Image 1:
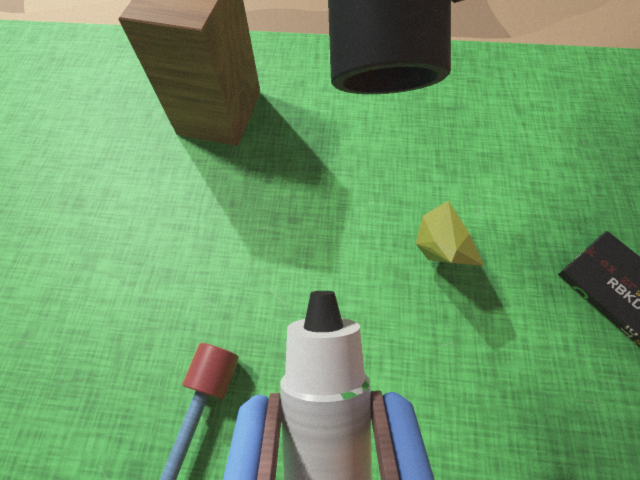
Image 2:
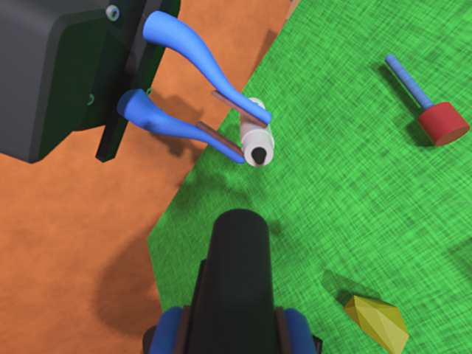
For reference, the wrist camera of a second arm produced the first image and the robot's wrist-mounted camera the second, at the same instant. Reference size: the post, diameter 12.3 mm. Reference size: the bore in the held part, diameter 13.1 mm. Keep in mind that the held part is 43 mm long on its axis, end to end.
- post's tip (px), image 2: (259, 160)
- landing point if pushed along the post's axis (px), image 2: (239, 177)
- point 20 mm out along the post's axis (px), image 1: (318, 160)

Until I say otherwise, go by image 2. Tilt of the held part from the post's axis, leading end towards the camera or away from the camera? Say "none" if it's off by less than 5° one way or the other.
none
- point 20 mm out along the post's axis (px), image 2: (264, 189)

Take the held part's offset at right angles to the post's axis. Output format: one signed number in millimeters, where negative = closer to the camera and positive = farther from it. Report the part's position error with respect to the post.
6.8
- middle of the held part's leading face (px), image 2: (240, 231)
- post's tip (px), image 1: (322, 292)
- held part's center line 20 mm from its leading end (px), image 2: (236, 286)
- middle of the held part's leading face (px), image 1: (389, 81)
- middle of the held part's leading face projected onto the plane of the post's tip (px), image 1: (393, 294)

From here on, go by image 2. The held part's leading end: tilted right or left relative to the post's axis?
right

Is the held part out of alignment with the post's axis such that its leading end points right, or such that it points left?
right
